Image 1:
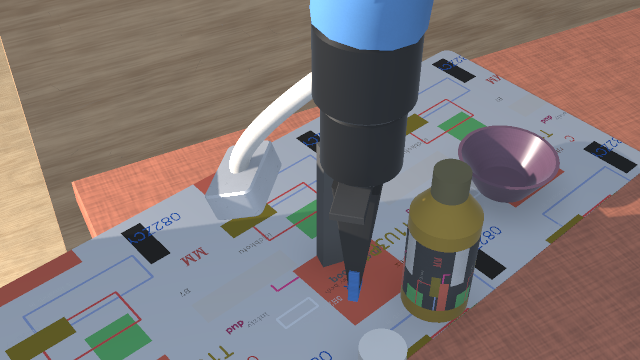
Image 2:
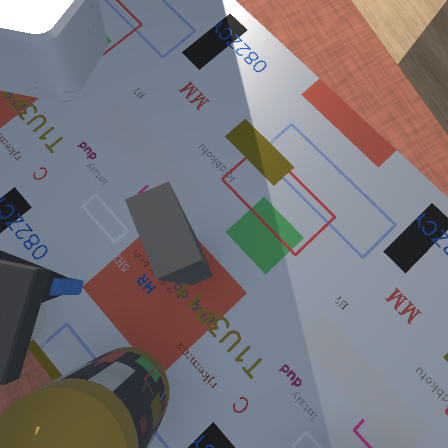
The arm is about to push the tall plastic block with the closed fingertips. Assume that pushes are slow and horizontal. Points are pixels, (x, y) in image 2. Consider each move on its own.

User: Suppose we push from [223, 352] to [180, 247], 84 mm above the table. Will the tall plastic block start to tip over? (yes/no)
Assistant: yes

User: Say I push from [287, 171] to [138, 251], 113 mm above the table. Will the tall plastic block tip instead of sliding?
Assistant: Yes.
